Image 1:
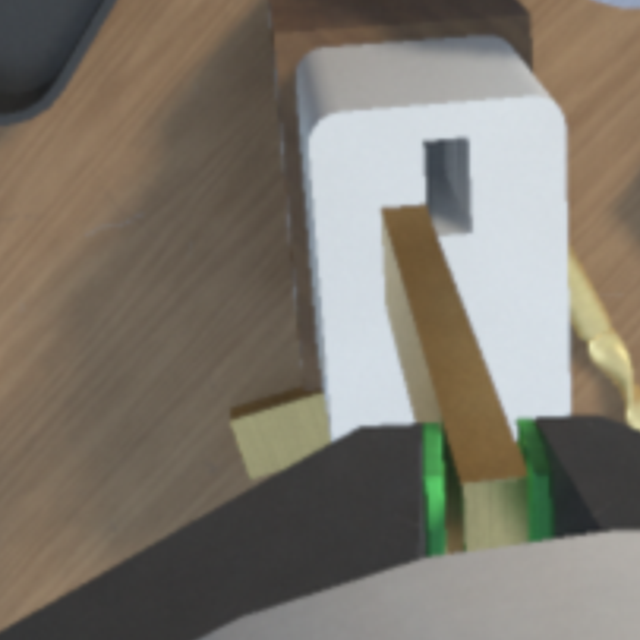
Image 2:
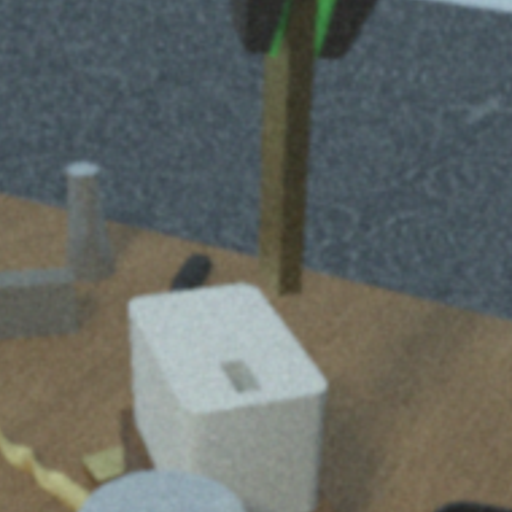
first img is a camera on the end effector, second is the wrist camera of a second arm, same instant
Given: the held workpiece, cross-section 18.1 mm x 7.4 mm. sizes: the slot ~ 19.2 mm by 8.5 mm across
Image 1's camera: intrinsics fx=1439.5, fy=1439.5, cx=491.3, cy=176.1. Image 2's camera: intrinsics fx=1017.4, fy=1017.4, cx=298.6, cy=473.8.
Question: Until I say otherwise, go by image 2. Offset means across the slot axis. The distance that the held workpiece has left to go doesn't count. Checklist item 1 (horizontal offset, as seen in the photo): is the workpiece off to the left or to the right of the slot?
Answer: Right
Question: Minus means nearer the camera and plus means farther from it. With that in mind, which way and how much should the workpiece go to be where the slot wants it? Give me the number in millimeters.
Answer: -4.1 mm
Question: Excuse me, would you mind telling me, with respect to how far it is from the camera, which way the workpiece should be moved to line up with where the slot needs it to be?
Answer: Nearer the camera
